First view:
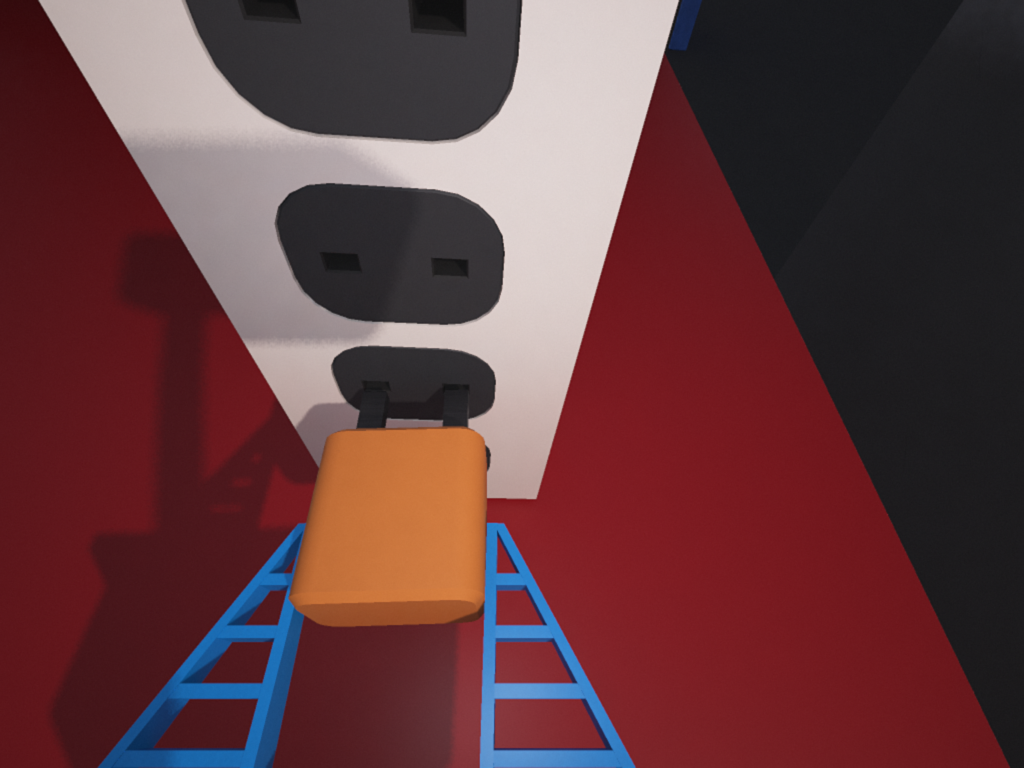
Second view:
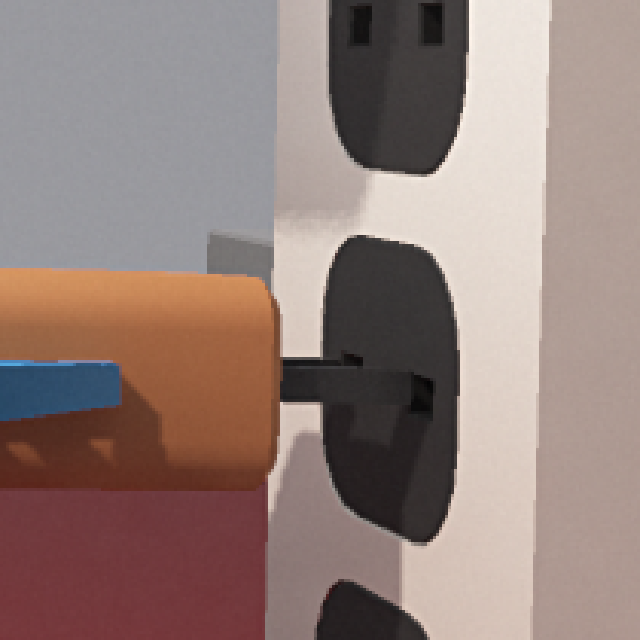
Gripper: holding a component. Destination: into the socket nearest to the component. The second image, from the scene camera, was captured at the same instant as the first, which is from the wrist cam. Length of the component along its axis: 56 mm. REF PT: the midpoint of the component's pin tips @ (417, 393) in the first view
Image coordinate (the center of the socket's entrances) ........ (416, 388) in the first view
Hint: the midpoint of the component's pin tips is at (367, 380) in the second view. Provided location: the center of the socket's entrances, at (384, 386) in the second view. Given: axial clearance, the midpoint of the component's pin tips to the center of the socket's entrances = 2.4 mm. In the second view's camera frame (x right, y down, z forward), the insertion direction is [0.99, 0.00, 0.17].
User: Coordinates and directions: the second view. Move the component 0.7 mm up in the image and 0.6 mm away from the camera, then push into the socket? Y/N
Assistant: No. That move goes the wrong way. Roll the component 4° clockwise, as seen from its rear end. Shift the component 0.7 mm down in the image and 0.6 mm away from the camera. Then slide it straight in.
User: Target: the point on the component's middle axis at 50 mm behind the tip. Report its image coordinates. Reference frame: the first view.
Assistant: (396, 583)
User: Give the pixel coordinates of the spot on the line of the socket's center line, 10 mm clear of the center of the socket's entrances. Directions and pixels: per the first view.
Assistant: (412, 418)
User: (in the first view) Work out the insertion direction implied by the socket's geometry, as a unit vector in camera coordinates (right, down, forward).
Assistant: [0.00, -0.82, 0.58]
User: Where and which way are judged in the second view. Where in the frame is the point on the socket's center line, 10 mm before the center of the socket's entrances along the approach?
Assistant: (305, 386)
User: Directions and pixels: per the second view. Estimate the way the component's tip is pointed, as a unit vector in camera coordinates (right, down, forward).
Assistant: [0.98, 0.03, 0.20]
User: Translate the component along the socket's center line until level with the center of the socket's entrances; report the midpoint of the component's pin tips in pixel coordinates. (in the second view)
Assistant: (386, 380)
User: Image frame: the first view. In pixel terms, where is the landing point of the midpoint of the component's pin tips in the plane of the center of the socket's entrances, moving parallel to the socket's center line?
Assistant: (418, 386)
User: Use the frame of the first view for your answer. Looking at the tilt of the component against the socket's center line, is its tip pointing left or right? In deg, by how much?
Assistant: left, 1°
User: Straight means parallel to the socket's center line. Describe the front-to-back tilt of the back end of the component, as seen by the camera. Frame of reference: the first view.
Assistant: Leaning toward the camera
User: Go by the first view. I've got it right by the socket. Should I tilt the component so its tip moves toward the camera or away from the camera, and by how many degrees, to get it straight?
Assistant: Tip toward the camera, 2°
